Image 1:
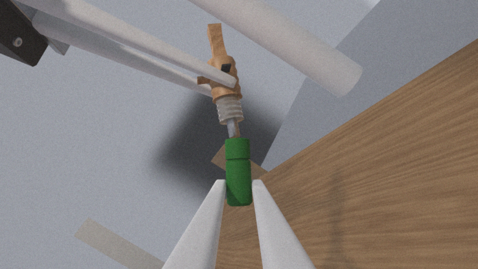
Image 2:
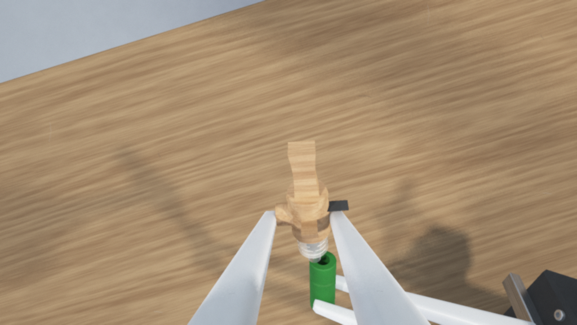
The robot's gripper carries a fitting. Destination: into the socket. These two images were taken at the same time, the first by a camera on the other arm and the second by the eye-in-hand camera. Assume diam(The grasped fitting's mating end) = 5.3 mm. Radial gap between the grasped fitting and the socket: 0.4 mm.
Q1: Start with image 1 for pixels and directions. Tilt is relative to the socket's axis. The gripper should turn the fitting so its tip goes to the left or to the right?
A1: So the tip goes to the left.
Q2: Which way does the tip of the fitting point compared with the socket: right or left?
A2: Right
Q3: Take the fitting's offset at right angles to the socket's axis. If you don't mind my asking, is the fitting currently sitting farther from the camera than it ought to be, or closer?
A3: farther
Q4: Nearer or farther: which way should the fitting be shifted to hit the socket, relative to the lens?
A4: Nearer
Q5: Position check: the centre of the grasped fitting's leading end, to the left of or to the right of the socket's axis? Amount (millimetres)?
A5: left, 1.0 mm
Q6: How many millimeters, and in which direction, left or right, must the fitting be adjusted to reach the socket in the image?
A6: 1.0 mm, right
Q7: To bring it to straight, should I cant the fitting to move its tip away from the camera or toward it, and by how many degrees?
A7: Tip away from the camera, 2.8°
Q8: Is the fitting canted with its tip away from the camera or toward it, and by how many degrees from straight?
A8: Tip toward the camera, 2.8°
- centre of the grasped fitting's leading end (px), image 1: (234, 137)
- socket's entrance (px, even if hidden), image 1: (237, 139)
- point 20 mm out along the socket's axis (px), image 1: (235, 98)
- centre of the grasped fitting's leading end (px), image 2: (314, 257)
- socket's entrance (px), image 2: (322, 259)
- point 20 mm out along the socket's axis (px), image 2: (323, 223)
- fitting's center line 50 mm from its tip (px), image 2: (303, 167)
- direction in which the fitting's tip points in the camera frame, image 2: [0.12, 0.76, 0.63]
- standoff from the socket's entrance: 1.7 mm
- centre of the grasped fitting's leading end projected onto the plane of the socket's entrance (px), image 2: (314, 260)
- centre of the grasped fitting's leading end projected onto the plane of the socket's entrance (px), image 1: (235, 140)
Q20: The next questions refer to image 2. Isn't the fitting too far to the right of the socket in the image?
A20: No
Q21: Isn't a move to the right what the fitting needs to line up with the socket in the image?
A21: Yes
